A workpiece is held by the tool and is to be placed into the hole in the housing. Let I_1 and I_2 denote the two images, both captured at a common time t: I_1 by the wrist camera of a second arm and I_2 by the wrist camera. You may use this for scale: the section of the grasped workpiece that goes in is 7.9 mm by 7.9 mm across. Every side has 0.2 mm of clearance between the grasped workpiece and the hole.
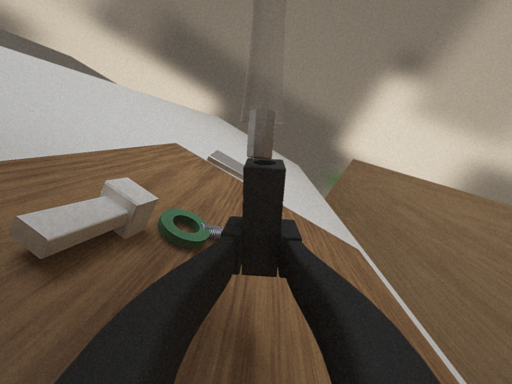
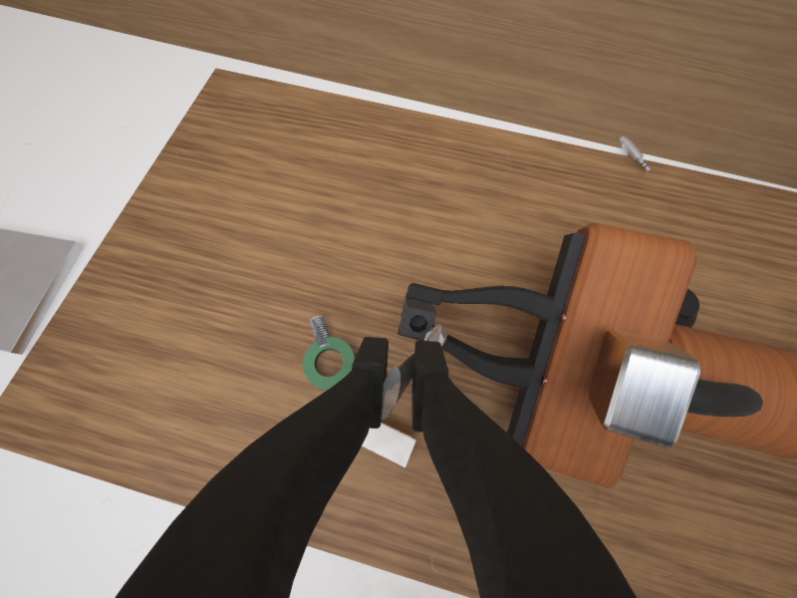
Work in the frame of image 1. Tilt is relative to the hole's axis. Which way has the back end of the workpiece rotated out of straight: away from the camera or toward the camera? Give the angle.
Away from the camera, 15°
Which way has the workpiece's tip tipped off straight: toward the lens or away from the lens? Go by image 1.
Toward the lens, by 15°.
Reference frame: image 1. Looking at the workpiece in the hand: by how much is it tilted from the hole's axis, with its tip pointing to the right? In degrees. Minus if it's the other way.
-1
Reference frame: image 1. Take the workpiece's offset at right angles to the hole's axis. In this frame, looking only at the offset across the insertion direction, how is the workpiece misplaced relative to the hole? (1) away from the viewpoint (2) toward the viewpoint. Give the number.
2
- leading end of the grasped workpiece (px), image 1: [259, 157]
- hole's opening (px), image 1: [264, 162]
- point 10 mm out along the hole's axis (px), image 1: [266, 134]
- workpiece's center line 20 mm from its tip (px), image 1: [263, 93]
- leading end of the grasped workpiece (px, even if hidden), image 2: [439, 334]
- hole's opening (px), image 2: [418, 323]
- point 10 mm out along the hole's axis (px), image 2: [419, 328]
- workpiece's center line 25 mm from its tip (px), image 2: [429, 345]
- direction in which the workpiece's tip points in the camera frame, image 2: [0.27, -0.06, 0.96]
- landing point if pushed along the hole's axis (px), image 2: [438, 332]
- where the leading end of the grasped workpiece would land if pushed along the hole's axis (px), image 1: [258, 169]
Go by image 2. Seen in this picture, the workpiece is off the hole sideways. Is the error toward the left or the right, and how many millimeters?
Toward the right, 9.5 mm
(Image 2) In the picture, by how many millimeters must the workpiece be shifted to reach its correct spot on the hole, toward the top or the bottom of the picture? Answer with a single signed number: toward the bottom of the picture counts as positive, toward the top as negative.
-4.0 mm
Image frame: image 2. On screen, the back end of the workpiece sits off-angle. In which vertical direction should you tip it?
Down
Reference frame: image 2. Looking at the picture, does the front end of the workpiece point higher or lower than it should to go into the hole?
lower
